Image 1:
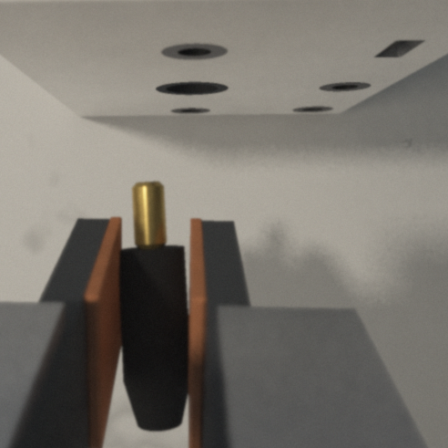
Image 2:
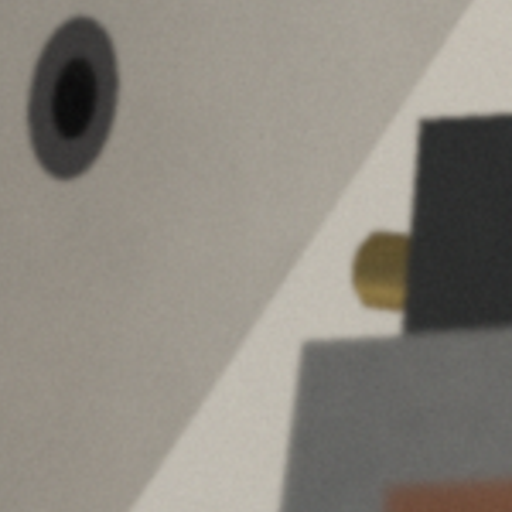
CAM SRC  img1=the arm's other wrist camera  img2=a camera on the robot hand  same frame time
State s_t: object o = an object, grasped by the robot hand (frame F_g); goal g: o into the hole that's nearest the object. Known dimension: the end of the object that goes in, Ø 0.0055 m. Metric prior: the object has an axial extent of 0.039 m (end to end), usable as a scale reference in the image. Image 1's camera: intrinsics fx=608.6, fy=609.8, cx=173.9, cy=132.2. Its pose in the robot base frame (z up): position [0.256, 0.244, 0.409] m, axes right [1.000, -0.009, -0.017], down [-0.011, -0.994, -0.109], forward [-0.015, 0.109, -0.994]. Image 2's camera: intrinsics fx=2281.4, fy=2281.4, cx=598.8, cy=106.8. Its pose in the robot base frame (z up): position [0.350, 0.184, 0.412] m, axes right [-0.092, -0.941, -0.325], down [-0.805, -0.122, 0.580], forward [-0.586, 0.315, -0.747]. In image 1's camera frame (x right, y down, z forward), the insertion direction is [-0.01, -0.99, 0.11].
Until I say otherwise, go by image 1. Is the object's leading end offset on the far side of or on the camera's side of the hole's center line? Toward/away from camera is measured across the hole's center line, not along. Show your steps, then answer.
Image 1: leading end at (147, 181), hole at (194, 51)
Image 2: leading end at (363, 268), hole at (74, 98)
Let g be the gap along the axis, d the offset away from image 1's camera, and s the offset to the right in image 1
s ≈ -8.3 mm
In image 1 it looks 21.5 mm out along the axis: 0.97 g + 0.24 d + 0.01 s = 21.5
In image 2 it looks 8.9 mm across the axis (down is positive): -0.62 d - 0.78 s = 8.9
Solving: g = 23.2 mm, d = -3.9 mm
=> camera's side
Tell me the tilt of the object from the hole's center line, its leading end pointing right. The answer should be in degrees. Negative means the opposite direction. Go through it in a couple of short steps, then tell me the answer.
Leading end at (147, 181)
30 mm back along its center line: (157, 366)
If it were straight, that would be at (148, 366)
The difference has a component of 8.5 px right
At about 6.13 px/mm, that's 8.5 / 6.13 = 1.4 mm
Its tail end leans asin(1.4 / 30) = 3° that way, so its leading end points left
=> -3
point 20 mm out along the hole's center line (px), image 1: (195, 163)
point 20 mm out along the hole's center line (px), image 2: (326, 133)
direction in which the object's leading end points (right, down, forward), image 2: [-0.94, -0.08, 0.34]
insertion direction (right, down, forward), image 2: [-0.94, -0.12, 0.31]
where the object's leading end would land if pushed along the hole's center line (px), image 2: (72, 222)
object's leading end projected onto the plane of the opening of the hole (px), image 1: (147, 46)
